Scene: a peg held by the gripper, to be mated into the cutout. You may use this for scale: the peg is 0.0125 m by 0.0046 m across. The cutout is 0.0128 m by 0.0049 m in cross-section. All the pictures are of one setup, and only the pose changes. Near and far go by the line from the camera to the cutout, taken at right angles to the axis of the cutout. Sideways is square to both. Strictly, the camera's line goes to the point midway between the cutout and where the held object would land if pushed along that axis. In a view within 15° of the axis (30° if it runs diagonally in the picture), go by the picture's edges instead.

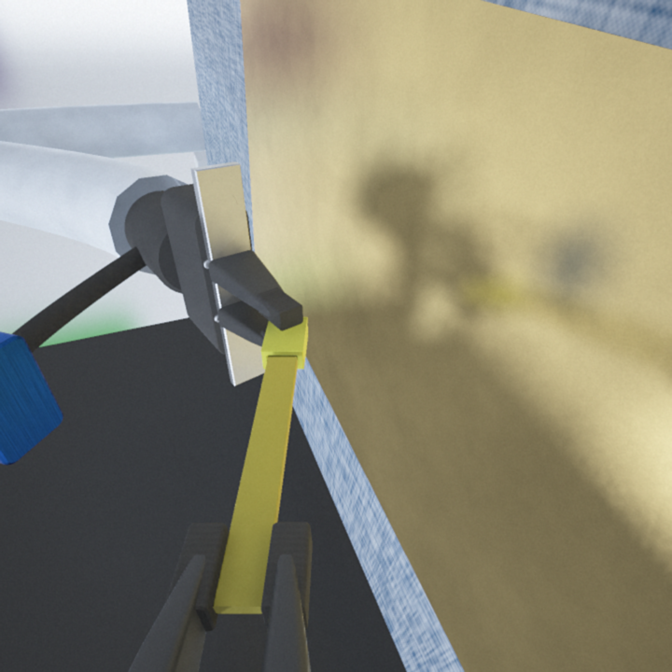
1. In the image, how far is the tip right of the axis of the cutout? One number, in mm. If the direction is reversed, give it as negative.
+0.1
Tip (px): (282, 361)
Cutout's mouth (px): (282, 360)

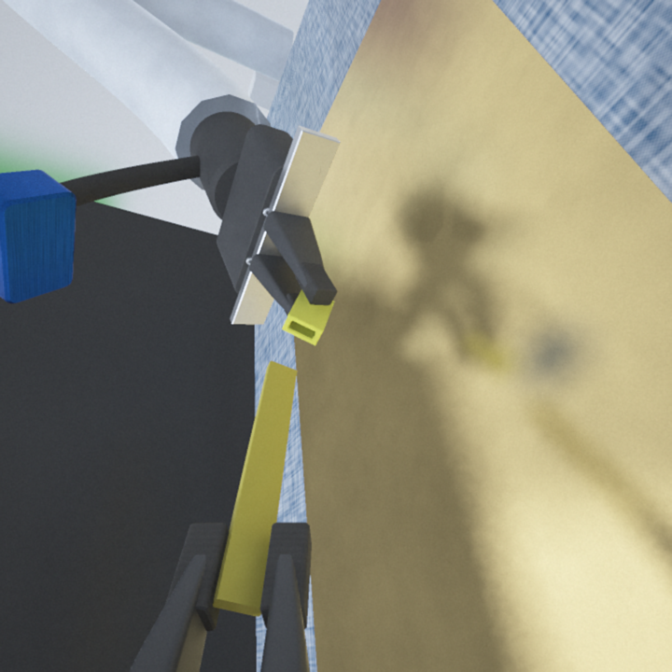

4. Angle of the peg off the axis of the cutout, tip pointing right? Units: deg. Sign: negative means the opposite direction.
-9.2

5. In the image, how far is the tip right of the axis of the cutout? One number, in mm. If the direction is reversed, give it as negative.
-0.9
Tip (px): (282, 369)
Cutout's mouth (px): (302, 330)

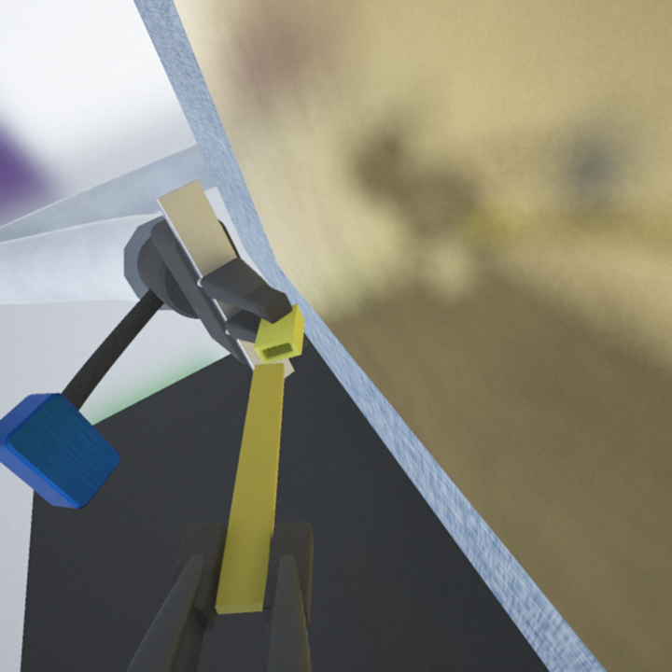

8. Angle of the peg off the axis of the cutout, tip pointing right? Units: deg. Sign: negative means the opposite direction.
-2.9

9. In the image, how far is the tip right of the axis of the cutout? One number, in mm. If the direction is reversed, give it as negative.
-2.0
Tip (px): (269, 367)
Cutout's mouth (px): (277, 351)

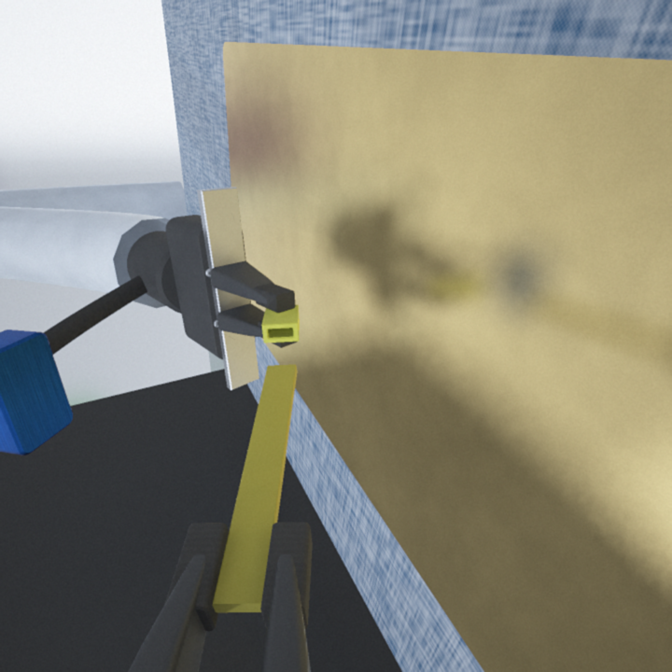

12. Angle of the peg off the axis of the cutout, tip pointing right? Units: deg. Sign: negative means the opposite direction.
+3.0

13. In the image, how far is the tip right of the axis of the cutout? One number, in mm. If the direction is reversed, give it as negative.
+2.5
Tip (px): (282, 369)
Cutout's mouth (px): (280, 333)

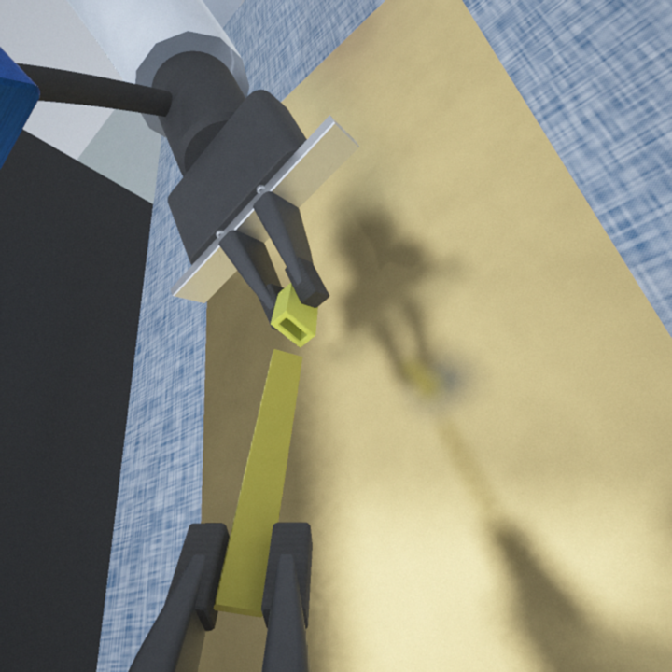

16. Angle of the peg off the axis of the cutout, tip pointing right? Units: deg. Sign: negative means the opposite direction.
+0.7

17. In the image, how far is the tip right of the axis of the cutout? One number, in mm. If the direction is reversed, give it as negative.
-0.6
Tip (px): (287, 356)
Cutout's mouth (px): (293, 330)

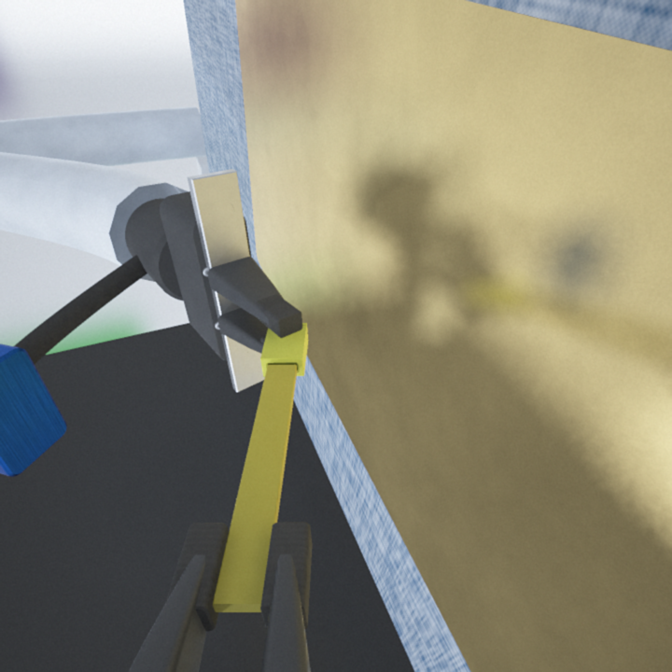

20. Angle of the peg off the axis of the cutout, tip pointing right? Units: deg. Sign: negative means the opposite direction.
0.0

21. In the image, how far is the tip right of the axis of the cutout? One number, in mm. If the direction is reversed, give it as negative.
0.0
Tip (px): (282, 369)
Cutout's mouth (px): (282, 368)

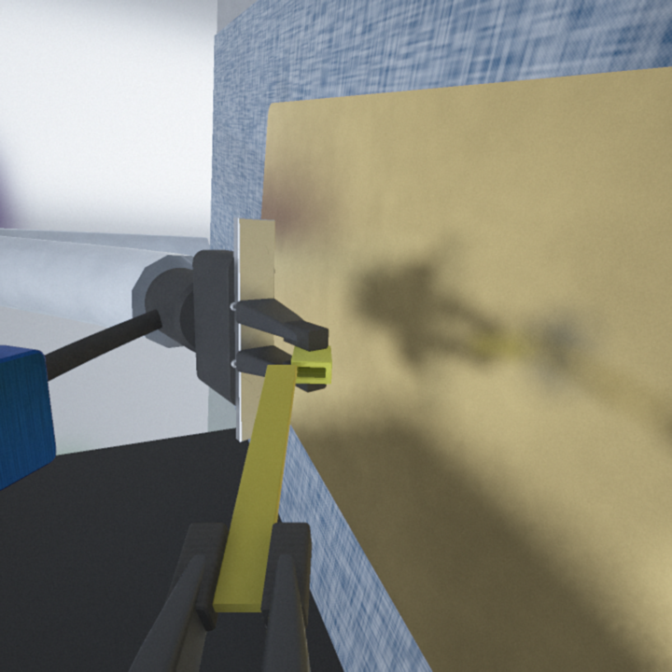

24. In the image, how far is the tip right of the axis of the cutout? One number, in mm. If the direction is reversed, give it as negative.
-12.7
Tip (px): (282, 369)
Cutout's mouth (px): (311, 372)
